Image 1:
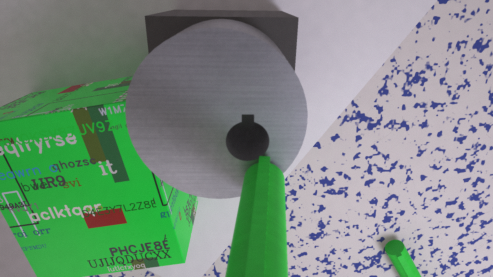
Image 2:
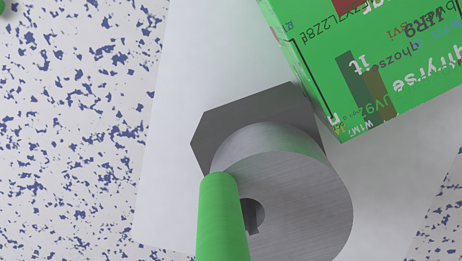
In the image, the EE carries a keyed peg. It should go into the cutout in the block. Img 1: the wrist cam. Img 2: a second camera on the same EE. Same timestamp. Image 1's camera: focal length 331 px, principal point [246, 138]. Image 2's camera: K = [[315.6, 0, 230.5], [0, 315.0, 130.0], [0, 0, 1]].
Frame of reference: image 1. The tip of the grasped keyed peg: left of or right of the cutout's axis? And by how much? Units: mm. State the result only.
5.9 mm right
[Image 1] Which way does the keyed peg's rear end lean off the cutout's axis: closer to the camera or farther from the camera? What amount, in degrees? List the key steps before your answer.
Tip at [264, 180]
50 mm back along its center line: [258, 261]
If it were straight, that would be at [274, 263]
The difference has a component of 2.5 px closer to the camera
At about 2.47 px/mm, that's 2.5 / 2.47 = 1.0 mm
Its rear end leans asin(1.0 / 50) = 1° that way, so its tip points farther from the camera
=> 1 deg closer
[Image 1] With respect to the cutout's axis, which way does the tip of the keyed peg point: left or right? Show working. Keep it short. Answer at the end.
Tip at [264, 180]
50 mm back along its center line: [258, 261]
If it were straight, that would be at [274, 263]
The difference has a component of 15.9 px left
At about 3.23 px/mm, that's 15.9 / 3.23 = 4.9 mm
Its rear end leans asin(4.9 / 50) = 6° that way, so its tip points right
=> Right
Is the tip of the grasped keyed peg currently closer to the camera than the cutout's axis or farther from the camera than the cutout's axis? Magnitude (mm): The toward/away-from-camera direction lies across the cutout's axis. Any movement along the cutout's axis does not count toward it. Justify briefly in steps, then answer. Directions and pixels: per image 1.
Image 1: tip at [264, 180], cutout at [247, 141]
Image 2: tip at [218, 188], cutout at [246, 214]
Let g be the gap along the axis, d the offset away from image 1's camera, and s the offset to the right in image 1
s ≈ 5.9 mm
In image 1 it looks 17.7 mm out along the axis: 0.41 g + 0.91 d - 0.05 s = 17.7
In image 2 it looks -12.2 mm out along the axis: 0.54 g - 0.77 d + 0.34 s = -12.2
Solving: g = 1.2 mm, d = 19.3 mm
=> 19.3 mm farther
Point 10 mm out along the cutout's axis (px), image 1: [247, 151]
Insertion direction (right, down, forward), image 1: [-0.01, -0.40, 0.92]
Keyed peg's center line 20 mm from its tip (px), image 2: [219, 210]
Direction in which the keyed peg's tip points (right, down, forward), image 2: [-0.07, -0.28, 0.96]
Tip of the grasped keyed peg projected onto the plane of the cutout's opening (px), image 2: [218, 187]
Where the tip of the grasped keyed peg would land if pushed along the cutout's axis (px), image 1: [264, 179]
